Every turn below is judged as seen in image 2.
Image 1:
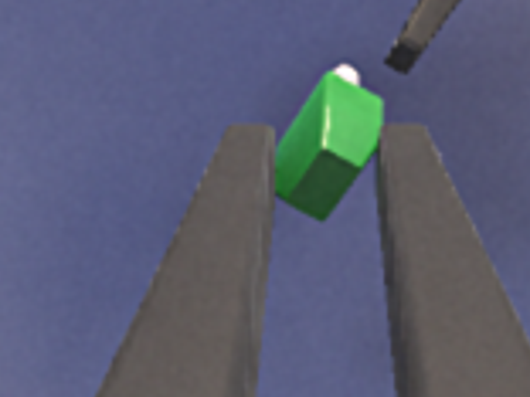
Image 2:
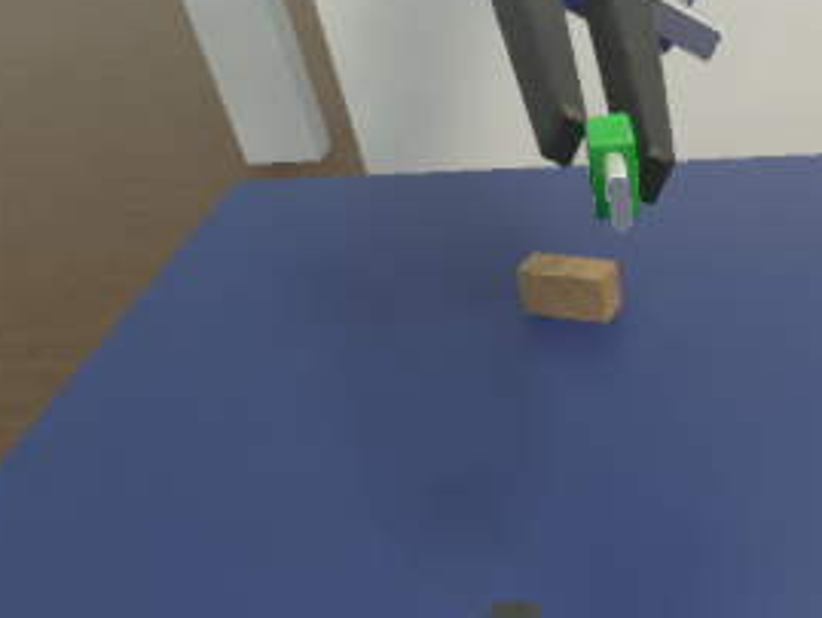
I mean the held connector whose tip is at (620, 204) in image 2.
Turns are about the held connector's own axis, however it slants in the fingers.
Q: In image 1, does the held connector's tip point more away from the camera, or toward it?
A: away
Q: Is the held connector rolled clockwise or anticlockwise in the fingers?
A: anticlockwise
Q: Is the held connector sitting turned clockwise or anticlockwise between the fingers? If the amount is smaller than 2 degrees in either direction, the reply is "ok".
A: anticlockwise
